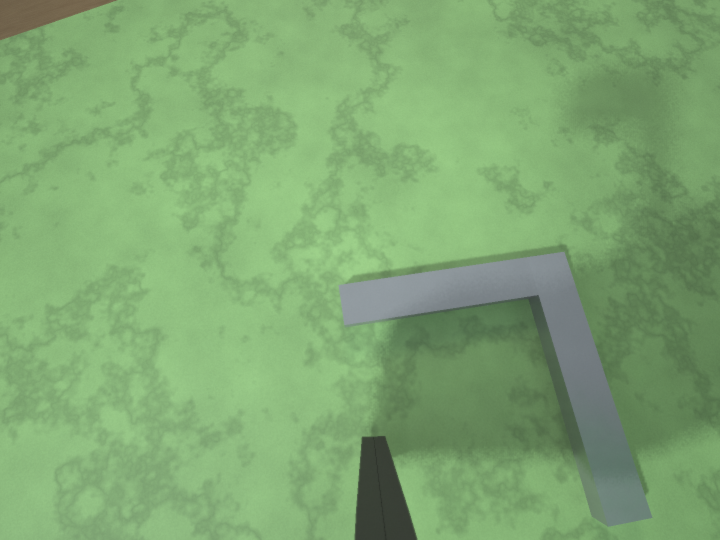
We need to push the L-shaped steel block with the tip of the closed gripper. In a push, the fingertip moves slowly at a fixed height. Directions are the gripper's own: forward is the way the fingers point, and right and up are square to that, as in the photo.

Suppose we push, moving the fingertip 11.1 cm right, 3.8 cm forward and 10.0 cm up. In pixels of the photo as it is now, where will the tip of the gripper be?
[565, 238]

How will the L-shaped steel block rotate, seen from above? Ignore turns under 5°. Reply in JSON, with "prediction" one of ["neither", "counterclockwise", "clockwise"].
{"prediction": "clockwise"}
